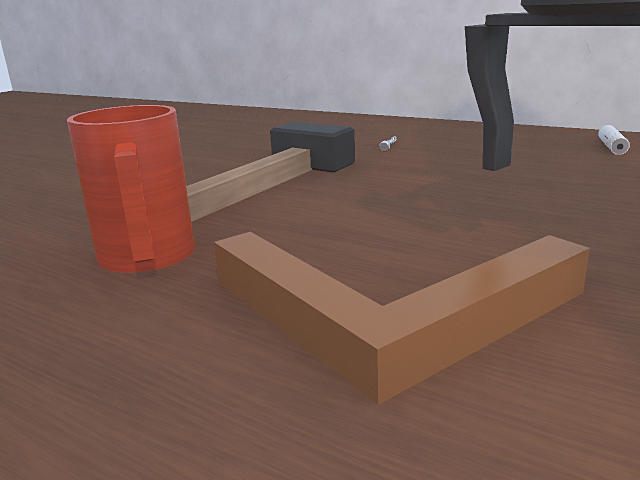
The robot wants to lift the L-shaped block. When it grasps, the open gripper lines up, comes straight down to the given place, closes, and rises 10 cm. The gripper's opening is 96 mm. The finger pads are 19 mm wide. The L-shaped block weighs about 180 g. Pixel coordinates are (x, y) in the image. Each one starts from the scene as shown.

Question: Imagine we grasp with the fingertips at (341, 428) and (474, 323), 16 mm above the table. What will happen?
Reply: A finger hits the L-shaped block on the way in.

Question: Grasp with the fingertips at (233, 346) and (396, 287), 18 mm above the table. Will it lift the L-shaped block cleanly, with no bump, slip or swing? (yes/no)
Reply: yes

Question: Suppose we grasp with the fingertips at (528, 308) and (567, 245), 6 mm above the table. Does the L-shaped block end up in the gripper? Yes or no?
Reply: No
